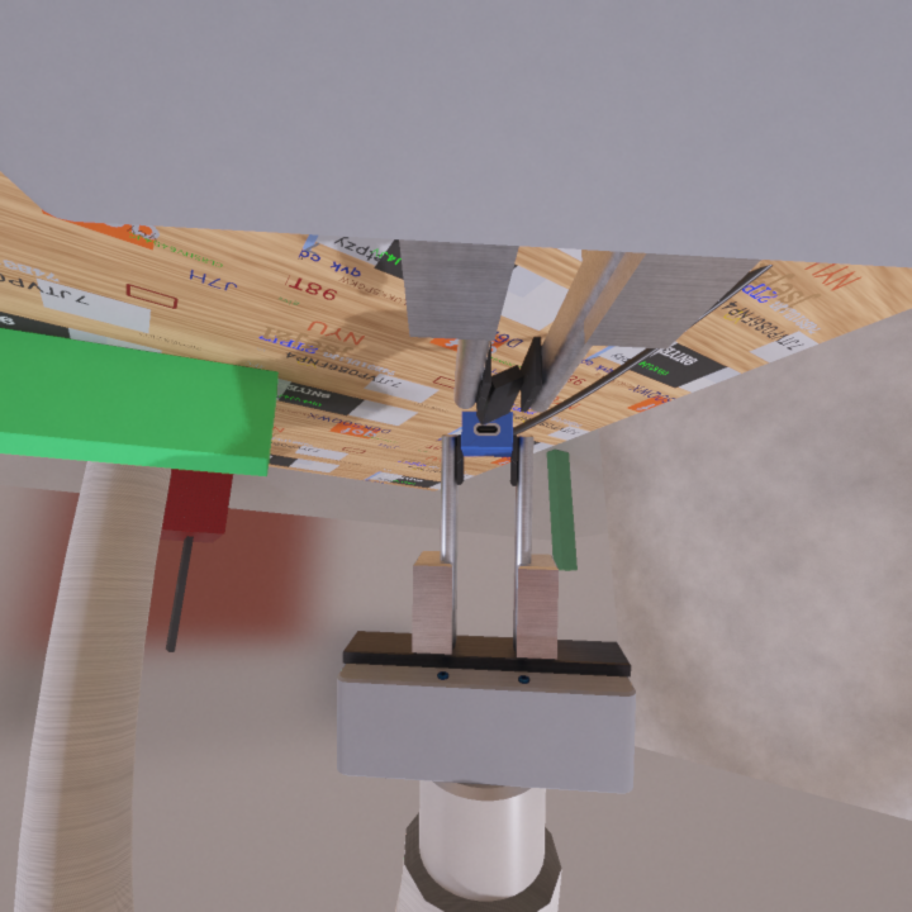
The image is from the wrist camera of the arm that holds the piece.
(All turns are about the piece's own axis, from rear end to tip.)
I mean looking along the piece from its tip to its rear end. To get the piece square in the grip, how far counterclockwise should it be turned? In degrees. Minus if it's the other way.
28
